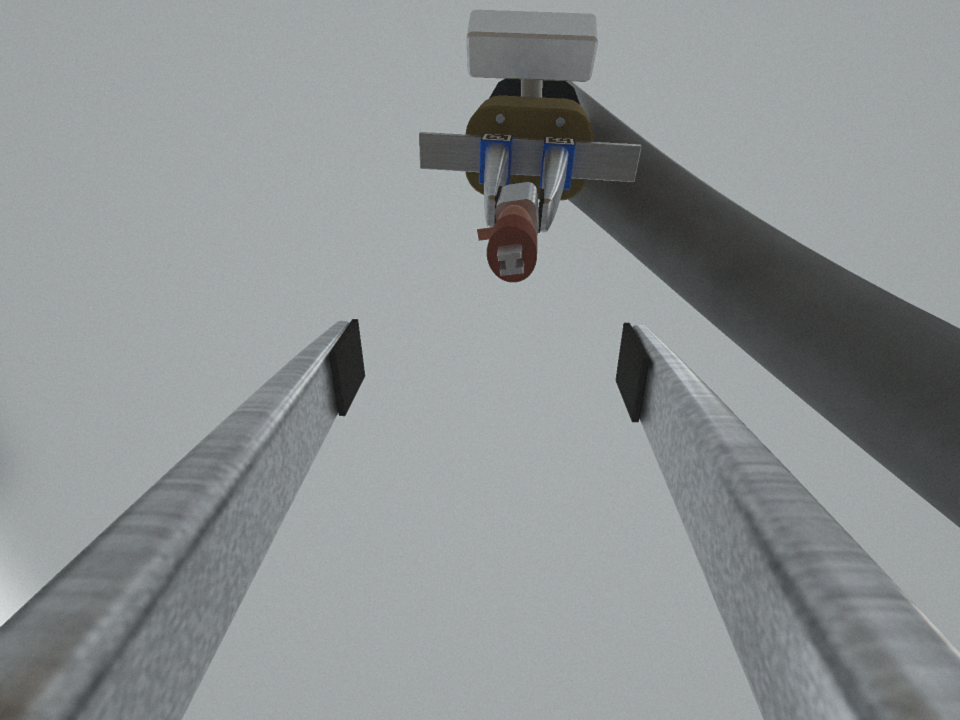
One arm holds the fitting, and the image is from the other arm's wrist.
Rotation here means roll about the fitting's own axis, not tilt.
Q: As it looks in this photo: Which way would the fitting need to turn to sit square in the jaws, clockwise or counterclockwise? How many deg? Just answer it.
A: 12 degrees clockwise
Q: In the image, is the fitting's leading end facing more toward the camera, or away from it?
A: toward
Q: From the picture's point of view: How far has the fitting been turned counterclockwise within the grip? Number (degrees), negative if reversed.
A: 12
